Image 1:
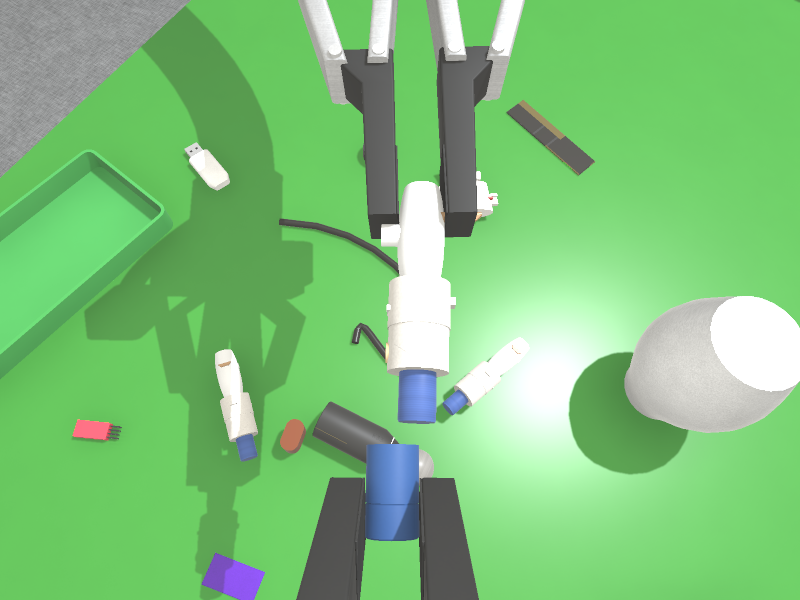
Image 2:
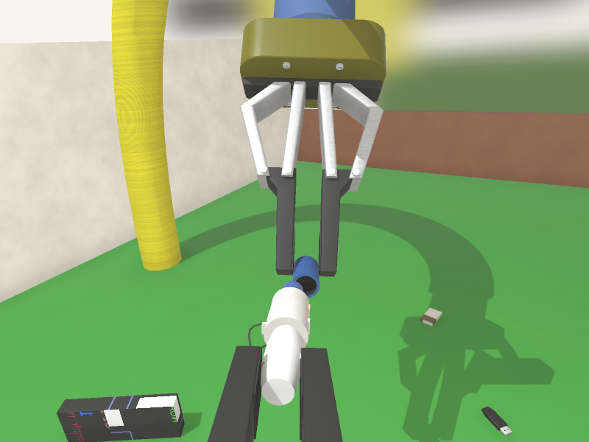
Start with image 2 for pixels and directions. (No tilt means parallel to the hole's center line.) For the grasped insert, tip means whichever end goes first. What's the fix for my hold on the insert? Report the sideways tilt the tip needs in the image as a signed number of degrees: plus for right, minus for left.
-2°
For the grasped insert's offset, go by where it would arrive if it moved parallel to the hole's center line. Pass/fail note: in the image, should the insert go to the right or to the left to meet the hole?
To the right
